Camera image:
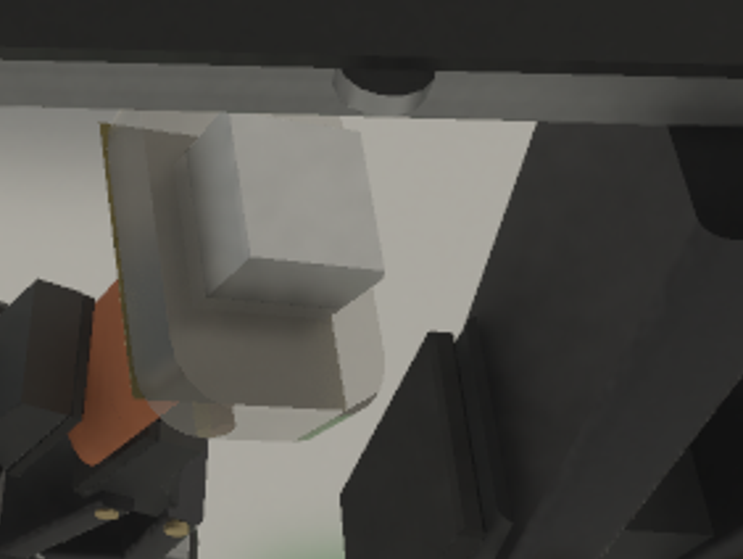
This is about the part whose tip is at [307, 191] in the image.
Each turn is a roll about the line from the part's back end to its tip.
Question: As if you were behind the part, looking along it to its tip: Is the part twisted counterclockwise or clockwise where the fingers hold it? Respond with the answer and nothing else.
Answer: Clockwise
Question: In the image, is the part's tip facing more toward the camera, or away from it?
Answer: Toward
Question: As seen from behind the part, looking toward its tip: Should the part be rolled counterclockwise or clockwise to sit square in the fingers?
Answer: Counterclockwise
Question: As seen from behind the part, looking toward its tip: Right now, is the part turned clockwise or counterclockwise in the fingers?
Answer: Clockwise
